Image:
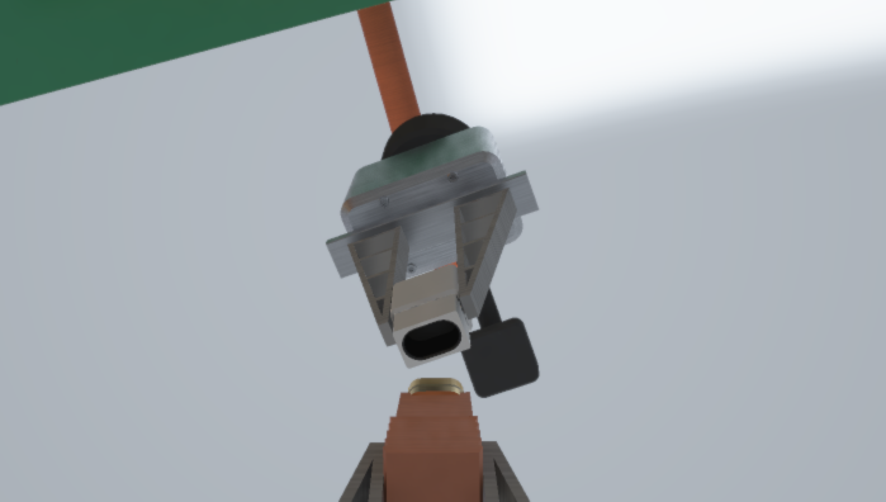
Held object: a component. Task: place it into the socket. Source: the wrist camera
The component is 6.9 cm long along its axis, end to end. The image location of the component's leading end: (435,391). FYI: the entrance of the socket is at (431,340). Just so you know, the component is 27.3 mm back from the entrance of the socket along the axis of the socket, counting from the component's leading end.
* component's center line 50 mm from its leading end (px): (433,448)
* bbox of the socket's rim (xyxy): [404, 321, 459, 358]
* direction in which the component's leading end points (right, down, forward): [0.01, -0.02, 1.00]
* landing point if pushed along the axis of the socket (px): (434,347)

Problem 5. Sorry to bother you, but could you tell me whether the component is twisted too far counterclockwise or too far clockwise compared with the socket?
Clockwise

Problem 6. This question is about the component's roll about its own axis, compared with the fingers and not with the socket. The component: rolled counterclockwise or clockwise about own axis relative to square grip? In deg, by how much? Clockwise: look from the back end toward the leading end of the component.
0°

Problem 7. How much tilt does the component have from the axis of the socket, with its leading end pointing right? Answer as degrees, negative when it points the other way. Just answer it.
1

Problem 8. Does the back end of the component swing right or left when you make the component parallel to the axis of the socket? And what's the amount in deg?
right, 1°

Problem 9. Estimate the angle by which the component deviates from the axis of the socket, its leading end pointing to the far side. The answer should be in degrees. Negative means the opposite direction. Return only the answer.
16

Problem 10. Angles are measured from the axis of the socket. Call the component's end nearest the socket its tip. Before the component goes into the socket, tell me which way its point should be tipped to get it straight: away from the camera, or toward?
Toward

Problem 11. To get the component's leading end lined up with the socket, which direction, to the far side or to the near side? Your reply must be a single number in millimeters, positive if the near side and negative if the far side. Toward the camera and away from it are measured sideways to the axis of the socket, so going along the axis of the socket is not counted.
2.7

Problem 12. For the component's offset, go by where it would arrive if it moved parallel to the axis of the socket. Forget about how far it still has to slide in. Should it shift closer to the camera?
Yes
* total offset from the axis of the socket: 2.9 mm
